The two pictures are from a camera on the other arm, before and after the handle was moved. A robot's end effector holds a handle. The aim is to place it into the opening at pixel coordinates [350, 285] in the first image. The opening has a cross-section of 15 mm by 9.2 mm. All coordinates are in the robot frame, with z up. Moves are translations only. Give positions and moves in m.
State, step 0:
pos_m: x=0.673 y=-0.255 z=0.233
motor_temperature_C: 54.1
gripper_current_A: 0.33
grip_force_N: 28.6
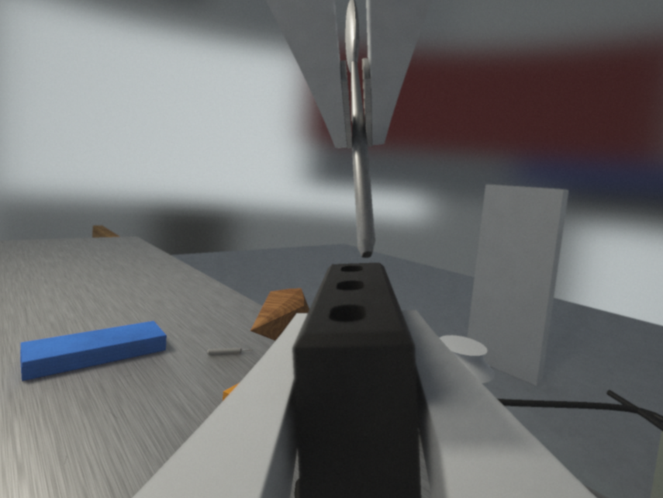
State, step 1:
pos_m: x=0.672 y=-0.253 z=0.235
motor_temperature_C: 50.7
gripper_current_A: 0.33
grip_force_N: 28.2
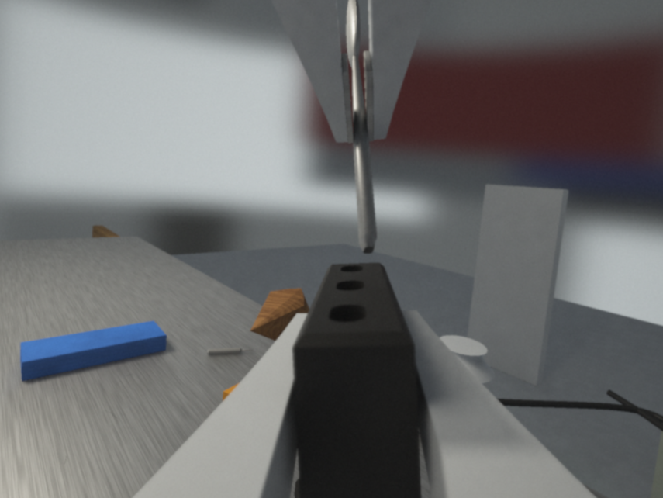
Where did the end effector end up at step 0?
x=0.673 y=-0.255 z=0.233
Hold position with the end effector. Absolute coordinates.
x=0.672 y=-0.253 z=0.235
